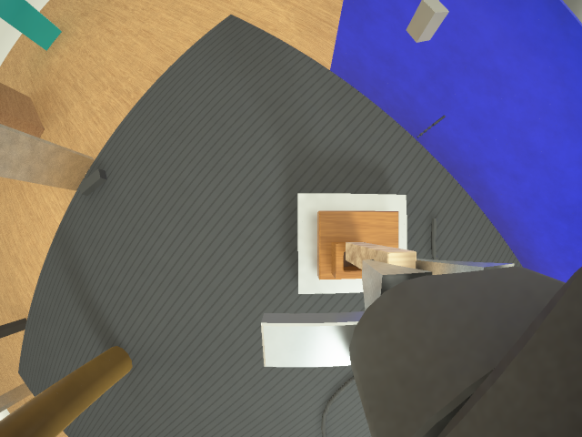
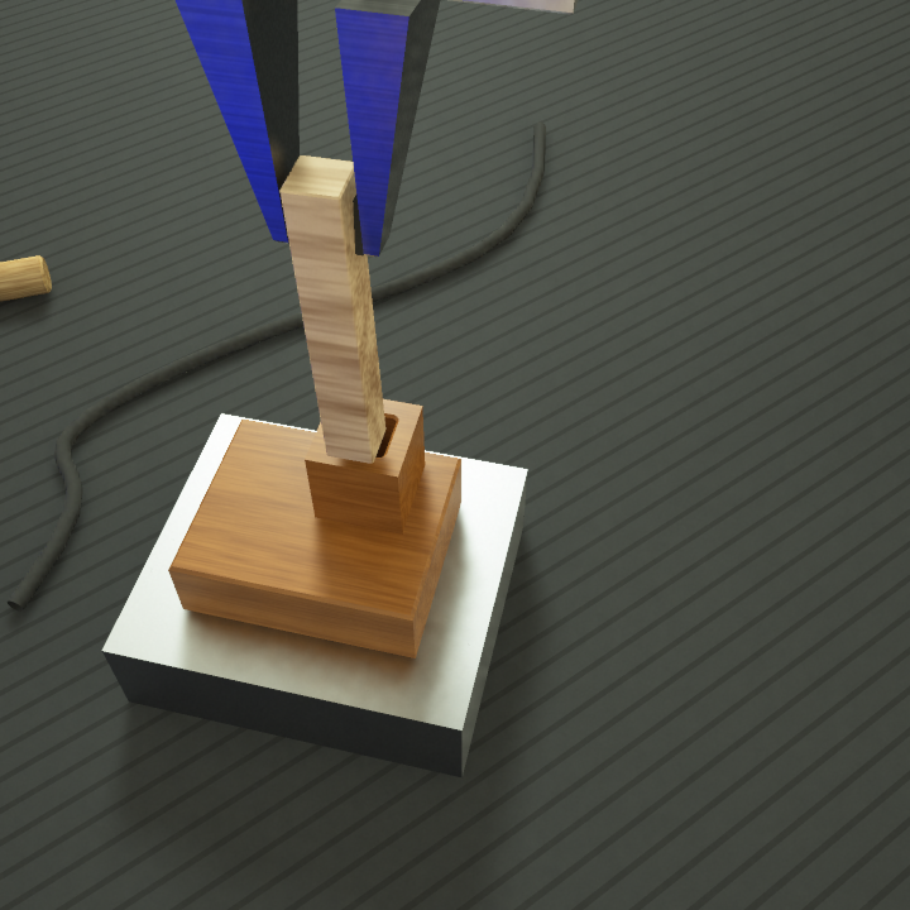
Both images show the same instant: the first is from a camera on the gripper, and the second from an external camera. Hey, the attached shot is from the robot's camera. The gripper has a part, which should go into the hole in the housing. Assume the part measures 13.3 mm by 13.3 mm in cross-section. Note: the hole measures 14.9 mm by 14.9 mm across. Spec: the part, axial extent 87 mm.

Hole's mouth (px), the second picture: (364, 432)
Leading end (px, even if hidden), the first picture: (354, 251)
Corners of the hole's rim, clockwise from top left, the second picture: (347, 408), (397, 417), (382, 456), (331, 447)

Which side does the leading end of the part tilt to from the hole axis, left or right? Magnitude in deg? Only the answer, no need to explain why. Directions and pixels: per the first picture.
Left, 1°

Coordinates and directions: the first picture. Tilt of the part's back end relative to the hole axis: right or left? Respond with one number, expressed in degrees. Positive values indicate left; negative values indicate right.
-1
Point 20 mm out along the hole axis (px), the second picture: (359, 383)
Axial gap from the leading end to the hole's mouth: 4.9 mm
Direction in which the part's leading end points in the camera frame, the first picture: [0.00, 0.02, 1.00]
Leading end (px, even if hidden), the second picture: (356, 442)
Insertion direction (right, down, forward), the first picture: [0.01, 0.02, 1.00]
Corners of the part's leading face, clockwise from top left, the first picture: (346, 242), (362, 242), (362, 259), (345, 259)
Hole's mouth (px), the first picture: (353, 261)
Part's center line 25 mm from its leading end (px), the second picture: (347, 379)

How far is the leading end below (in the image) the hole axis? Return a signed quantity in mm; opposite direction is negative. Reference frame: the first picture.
-8.0

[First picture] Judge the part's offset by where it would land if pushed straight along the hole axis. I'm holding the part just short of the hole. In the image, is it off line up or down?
up
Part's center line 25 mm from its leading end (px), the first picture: (363, 254)
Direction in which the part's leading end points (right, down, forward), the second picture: [0.02, 0.64, 0.77]
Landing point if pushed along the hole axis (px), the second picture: (358, 453)
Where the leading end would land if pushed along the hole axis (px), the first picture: (352, 250)

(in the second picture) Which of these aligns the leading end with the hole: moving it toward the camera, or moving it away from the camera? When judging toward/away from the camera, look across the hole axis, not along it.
Away

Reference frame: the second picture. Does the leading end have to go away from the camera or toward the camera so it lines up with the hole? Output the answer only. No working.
Away

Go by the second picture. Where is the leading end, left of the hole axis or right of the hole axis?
Left

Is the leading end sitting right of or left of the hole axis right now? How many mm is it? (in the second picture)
Left, 2.5 mm
